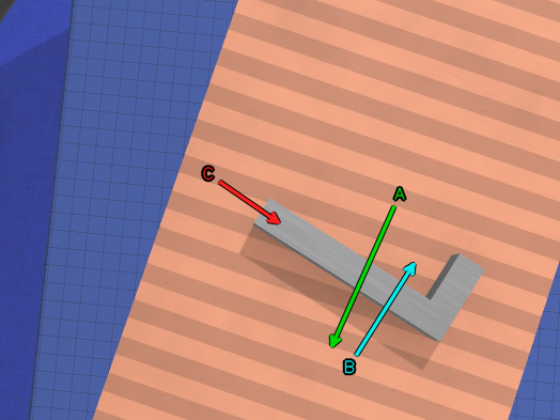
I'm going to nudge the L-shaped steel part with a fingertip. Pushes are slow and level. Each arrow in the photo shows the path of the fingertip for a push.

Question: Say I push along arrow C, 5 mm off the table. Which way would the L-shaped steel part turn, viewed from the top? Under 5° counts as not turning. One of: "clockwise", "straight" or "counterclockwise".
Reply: straight
